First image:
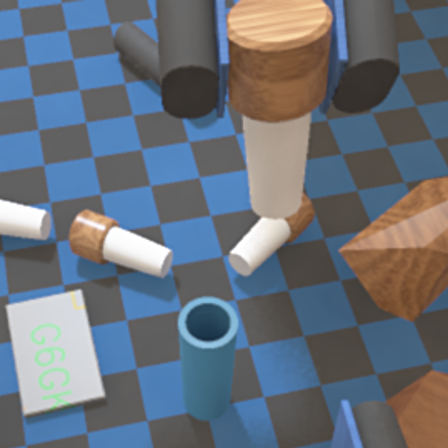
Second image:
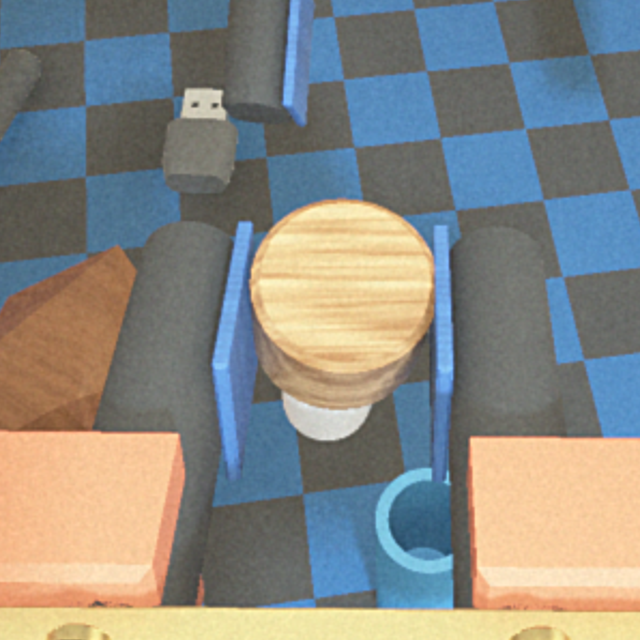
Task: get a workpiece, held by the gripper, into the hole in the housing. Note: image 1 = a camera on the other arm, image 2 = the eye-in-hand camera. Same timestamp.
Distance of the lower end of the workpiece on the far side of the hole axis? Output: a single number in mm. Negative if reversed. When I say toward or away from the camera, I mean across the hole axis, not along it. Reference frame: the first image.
2
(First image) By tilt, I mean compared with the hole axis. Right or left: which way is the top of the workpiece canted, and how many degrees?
Left, 6 degrees
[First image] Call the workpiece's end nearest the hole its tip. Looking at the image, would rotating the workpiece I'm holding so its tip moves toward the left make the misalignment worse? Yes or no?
No
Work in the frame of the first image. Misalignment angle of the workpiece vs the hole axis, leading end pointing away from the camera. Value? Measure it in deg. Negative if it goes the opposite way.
-6
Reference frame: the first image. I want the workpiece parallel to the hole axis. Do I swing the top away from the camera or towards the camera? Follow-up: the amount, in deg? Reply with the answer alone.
6° towards
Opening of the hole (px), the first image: [208, 322]
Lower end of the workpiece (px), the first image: [276, 201]
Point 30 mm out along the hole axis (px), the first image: [209, 262]
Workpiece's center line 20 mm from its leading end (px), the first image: [276, 126]
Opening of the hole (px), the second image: [429, 519]
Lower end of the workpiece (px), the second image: [327, 397]
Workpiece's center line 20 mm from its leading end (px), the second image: [334, 349]
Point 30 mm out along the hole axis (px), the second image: [436, 457]
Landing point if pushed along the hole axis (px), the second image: [339, 517]
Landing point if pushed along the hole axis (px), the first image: [257, 319]
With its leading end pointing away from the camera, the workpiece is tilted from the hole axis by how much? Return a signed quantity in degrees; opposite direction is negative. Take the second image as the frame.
7
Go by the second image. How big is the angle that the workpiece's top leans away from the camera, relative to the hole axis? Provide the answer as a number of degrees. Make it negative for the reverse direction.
-7
